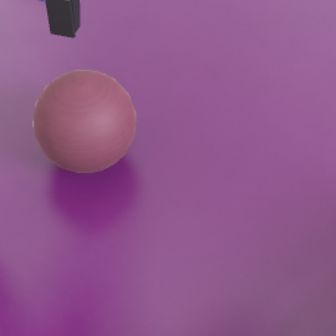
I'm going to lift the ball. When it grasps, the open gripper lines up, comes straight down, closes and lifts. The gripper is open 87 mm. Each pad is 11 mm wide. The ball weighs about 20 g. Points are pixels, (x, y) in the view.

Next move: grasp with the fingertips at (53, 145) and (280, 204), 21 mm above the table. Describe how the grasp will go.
A finger hits the ball on the way in.
